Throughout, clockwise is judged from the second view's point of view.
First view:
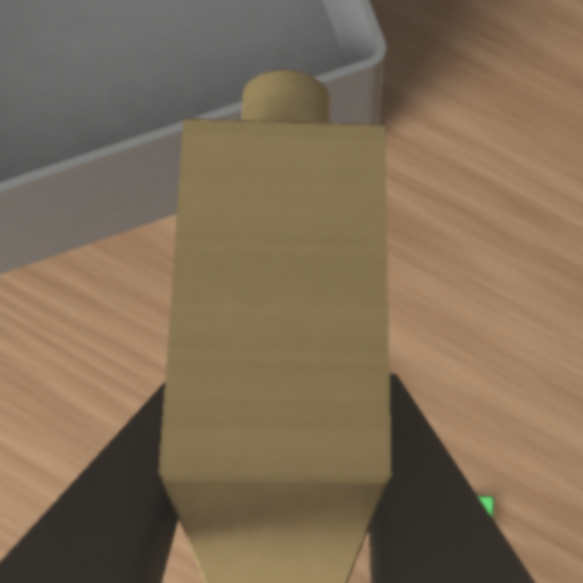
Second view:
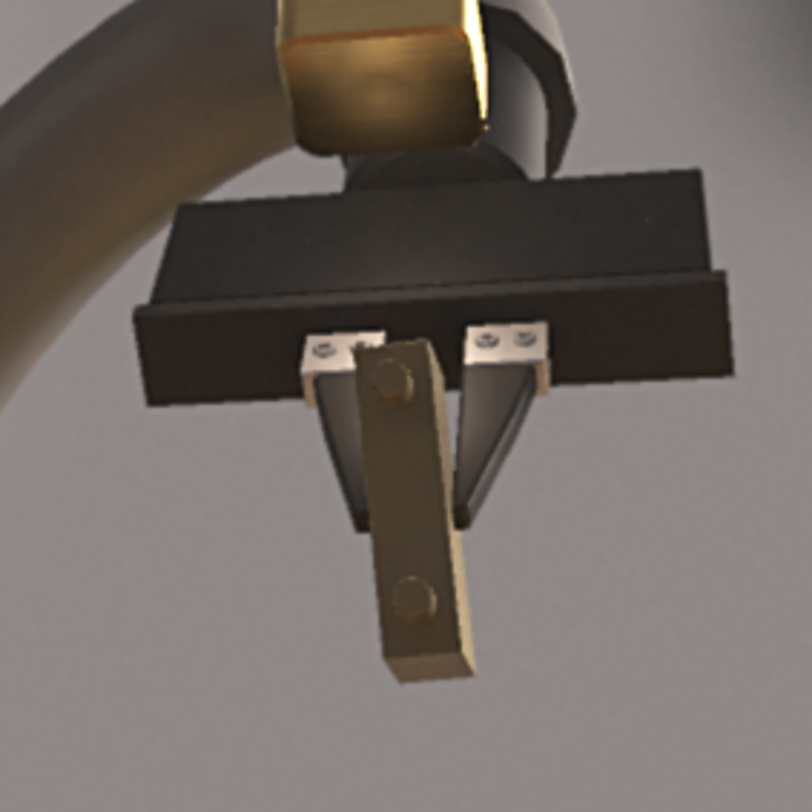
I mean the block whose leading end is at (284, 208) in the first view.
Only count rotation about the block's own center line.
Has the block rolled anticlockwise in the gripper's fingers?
Yes
